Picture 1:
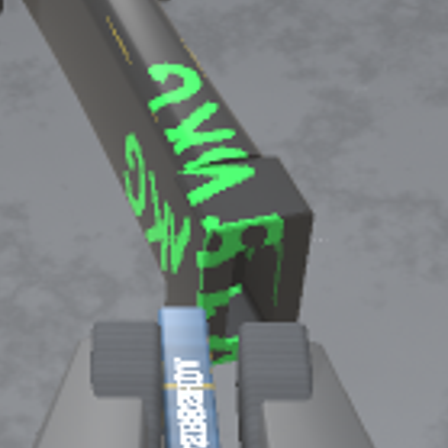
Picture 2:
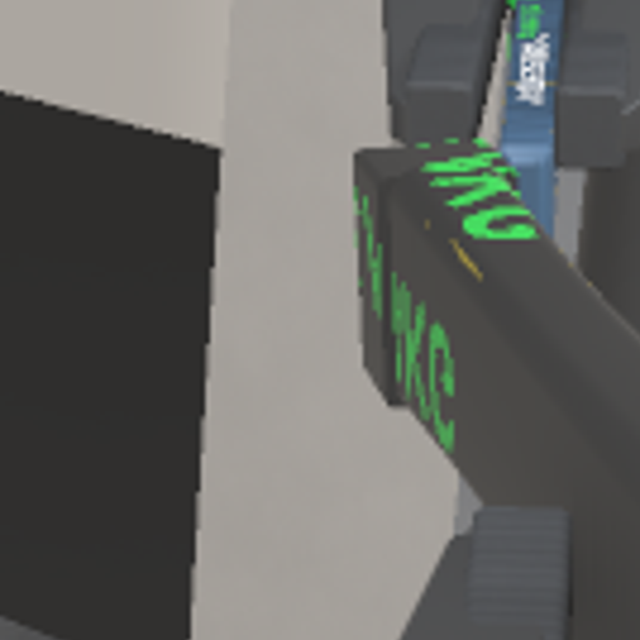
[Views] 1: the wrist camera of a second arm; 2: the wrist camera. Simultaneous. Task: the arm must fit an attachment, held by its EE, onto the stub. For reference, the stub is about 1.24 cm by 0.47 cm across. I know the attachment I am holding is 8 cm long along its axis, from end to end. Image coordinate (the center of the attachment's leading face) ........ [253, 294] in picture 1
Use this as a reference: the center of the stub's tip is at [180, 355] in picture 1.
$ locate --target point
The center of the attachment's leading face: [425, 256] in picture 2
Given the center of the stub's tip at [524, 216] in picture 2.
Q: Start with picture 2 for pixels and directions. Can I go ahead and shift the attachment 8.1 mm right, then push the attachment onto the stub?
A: No. Swing the attachment's rear end 16° left and 14° away from the camera, pivoting on its leading end. Then make that move, and push it straight on.
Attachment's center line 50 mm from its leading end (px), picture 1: [105, 31]
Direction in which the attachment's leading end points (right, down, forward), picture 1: [0.32, 0.69, -0.64]
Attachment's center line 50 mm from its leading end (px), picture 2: [590, 465]
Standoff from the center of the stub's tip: 9.9 mm
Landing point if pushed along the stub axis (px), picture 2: [433, 203]
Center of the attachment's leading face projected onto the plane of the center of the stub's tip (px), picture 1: [261, 346]
